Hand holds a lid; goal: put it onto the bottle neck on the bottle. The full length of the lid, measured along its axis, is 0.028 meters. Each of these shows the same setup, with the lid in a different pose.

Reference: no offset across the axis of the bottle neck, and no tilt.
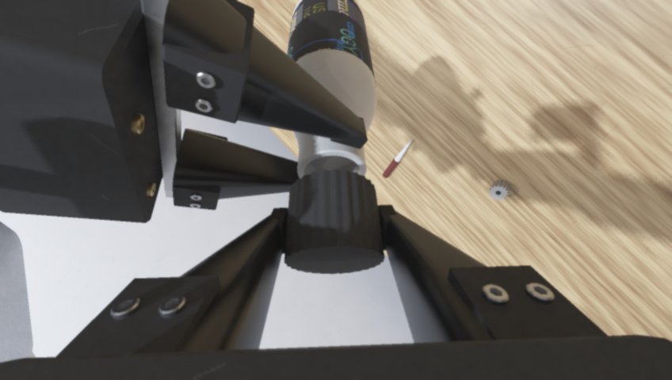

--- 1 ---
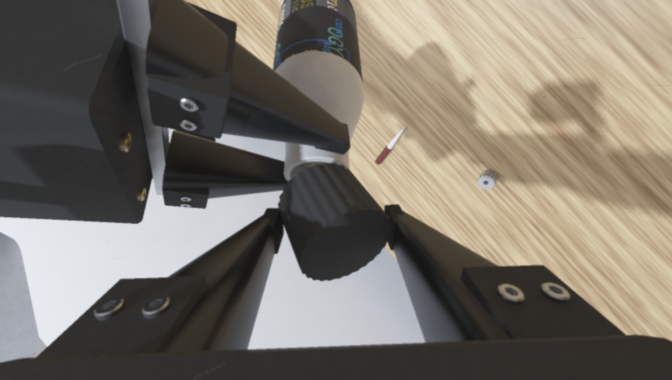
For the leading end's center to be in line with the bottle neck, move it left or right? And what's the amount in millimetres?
1.0 mm left

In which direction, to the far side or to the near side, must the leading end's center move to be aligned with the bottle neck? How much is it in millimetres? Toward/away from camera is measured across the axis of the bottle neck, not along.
2.7 mm to the far side

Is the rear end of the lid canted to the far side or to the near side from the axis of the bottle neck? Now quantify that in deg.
24 degrees to the near side

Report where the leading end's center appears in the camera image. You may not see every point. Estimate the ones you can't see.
[319, 198]

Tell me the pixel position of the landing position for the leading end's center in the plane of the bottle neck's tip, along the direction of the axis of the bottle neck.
[319, 173]
